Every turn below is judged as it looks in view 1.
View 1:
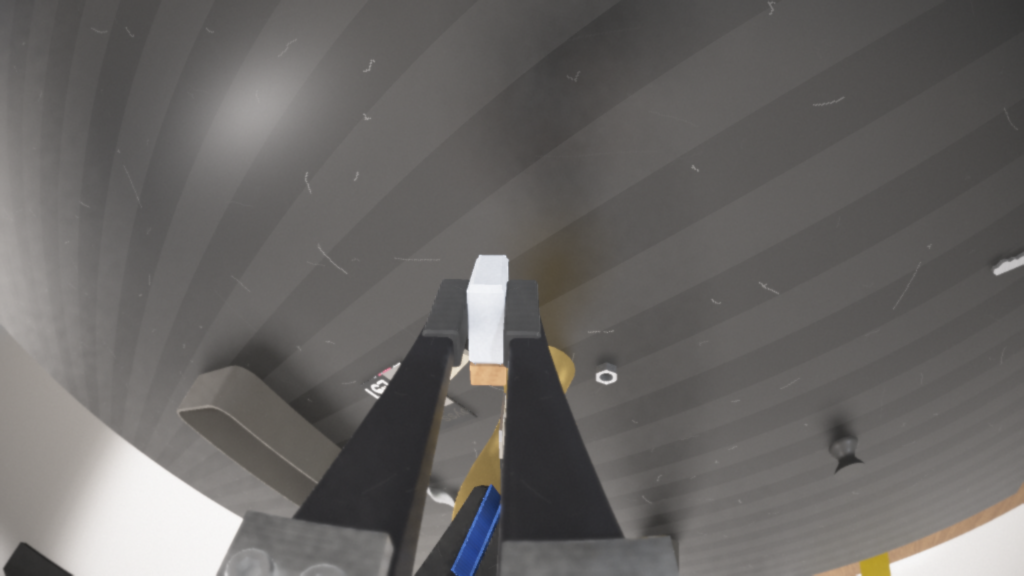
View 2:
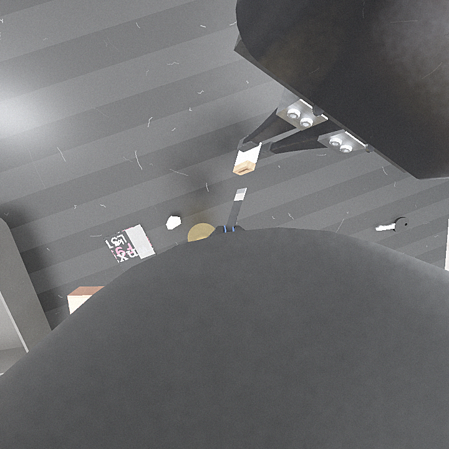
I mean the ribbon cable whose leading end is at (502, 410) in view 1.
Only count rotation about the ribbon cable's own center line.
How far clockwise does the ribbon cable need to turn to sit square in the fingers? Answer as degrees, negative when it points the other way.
21
